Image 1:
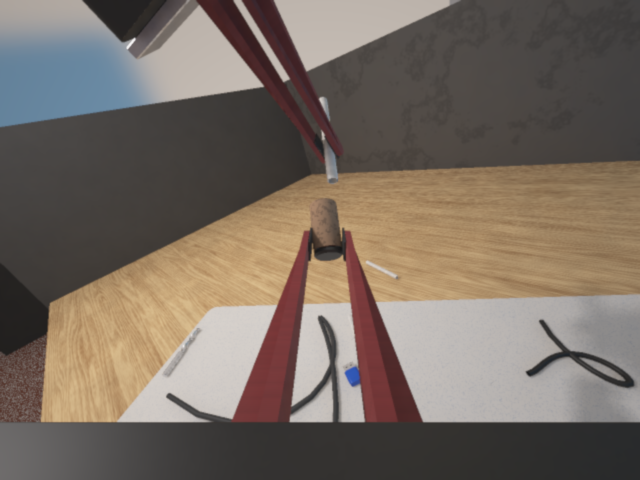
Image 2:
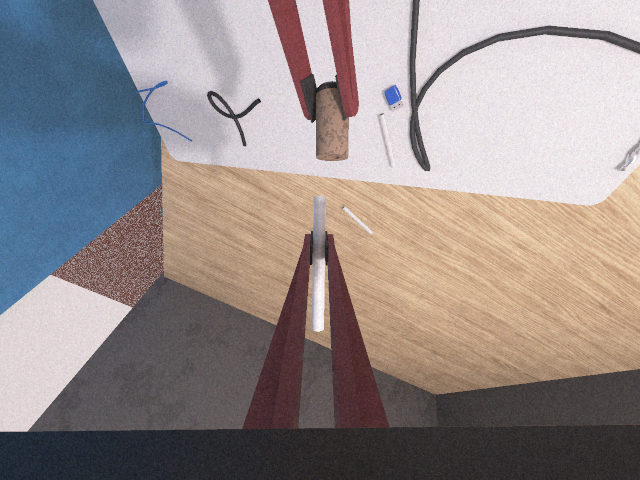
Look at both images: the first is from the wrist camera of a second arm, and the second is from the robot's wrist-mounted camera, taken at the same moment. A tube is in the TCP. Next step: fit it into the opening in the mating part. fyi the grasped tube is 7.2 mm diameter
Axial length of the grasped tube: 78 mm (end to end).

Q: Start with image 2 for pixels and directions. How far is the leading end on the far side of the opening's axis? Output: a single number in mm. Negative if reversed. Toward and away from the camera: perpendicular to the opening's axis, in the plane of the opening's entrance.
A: 6

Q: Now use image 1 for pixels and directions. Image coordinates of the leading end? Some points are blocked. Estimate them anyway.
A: (332, 180)

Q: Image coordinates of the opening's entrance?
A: (323, 205)

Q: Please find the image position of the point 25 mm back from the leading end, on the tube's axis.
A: (329, 152)

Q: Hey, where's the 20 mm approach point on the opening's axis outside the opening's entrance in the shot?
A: (320, 180)

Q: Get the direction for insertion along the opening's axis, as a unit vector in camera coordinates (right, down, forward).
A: [0.10, 0.91, -0.40]

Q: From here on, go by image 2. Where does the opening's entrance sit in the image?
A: (332, 157)

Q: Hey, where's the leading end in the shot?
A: (319, 196)

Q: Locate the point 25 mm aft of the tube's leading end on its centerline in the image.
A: (319, 240)

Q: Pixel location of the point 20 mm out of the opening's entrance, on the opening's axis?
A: (331, 195)

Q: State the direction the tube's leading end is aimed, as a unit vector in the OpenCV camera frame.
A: [0.02, -0.99, -0.10]

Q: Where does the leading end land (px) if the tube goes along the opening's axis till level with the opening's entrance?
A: (319, 160)

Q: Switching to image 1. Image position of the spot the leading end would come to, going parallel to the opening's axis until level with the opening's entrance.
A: (336, 206)

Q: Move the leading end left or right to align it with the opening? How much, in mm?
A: 9 mm left
